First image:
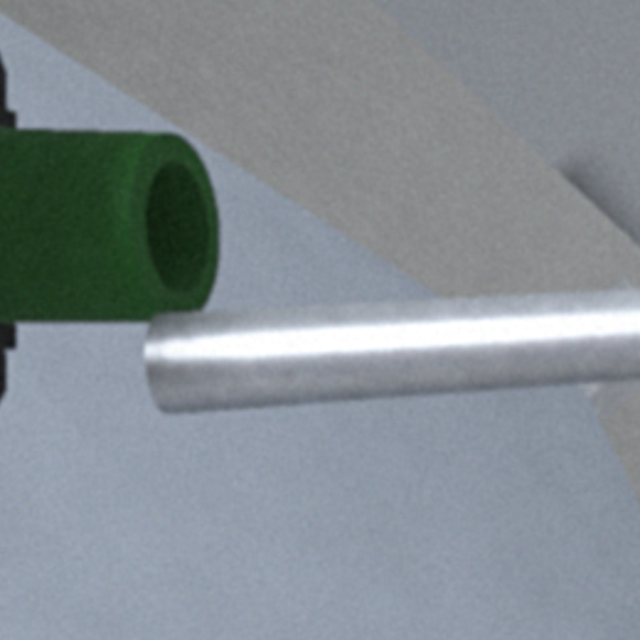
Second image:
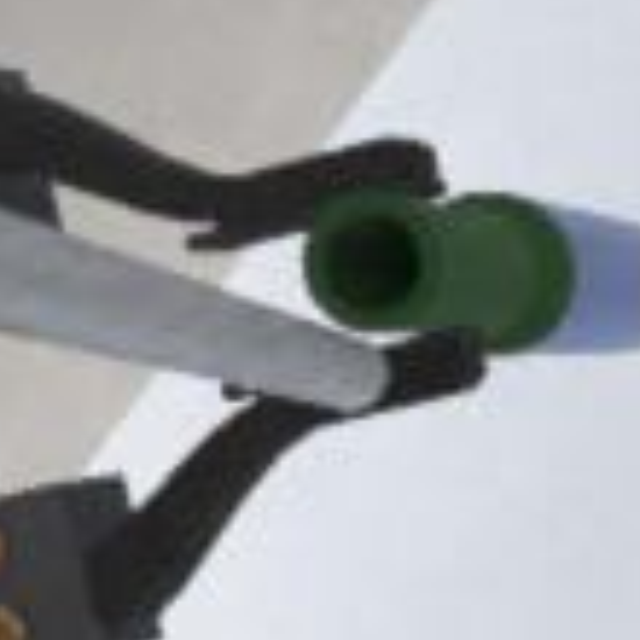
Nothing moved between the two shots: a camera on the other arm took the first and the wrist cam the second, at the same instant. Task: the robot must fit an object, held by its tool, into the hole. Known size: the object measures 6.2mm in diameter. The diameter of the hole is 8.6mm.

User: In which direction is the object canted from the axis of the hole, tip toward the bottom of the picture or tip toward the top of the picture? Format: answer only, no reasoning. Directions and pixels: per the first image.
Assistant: Down
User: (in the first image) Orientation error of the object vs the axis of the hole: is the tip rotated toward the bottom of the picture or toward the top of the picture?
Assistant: Down
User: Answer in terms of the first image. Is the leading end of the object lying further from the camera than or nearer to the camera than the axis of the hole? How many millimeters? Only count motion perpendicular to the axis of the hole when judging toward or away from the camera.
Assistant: 4.3 mm nearer
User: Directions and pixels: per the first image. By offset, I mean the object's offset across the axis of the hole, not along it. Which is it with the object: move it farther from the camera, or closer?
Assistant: Move it farther from the camera, 4.3 mm.
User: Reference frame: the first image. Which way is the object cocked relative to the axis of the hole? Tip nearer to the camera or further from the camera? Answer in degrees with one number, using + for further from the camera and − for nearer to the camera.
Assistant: -6
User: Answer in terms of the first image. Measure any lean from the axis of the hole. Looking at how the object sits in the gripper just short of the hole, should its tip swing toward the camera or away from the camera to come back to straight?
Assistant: Its tip should swing 6° away from the camera.
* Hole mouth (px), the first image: [179, 228]
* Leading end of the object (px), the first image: [165, 364]
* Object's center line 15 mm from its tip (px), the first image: [425, 348]
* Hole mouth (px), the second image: [372, 262]
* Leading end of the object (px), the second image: [349, 373]
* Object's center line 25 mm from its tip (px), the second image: [267, 349]
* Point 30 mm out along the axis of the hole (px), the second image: [238, 249]
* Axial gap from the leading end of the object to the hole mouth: 0.9 mm
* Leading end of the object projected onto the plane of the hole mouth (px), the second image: [353, 373]
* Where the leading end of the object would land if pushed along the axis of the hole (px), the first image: [150, 364]
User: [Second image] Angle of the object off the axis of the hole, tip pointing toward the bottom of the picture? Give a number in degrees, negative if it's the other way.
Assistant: 5
